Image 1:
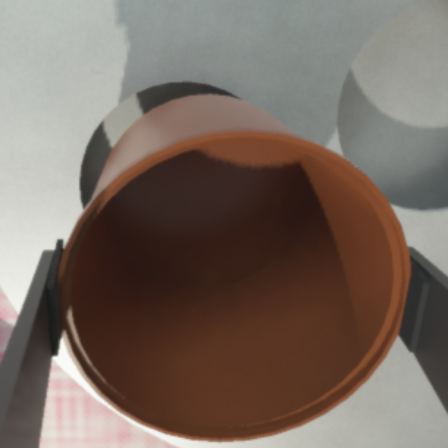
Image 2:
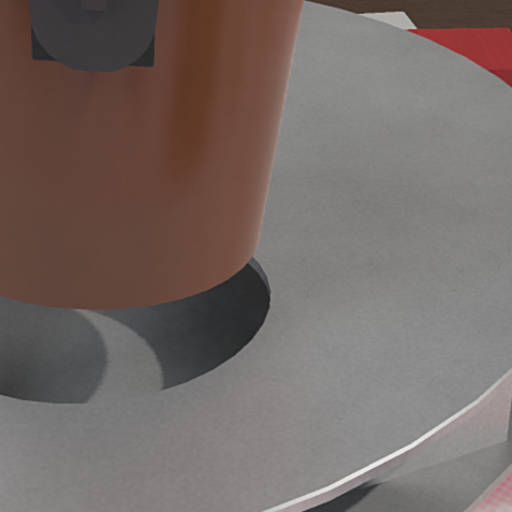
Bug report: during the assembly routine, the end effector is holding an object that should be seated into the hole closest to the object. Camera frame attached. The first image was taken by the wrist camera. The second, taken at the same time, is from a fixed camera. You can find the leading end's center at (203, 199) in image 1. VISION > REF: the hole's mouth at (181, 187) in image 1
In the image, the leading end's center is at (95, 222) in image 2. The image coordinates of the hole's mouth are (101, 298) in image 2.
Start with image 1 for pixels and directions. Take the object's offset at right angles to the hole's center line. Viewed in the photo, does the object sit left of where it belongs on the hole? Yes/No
No
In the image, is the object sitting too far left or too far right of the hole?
Right
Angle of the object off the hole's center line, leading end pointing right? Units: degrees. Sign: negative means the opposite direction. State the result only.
-1
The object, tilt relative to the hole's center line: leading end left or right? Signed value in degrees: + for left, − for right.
1
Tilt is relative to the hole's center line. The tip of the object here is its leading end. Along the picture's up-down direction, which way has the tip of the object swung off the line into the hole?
Upward
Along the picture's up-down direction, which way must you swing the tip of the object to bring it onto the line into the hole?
Downward
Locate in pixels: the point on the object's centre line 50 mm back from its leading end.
(228, 291)
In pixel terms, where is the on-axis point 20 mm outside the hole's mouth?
(186, 207)
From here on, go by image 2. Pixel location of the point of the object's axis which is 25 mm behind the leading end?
(96, 81)
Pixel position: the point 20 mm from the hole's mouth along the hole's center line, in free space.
(89, 193)
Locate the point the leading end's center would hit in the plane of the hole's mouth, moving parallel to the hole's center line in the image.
(102, 282)
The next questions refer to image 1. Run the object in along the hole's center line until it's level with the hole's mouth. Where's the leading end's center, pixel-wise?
(199, 188)
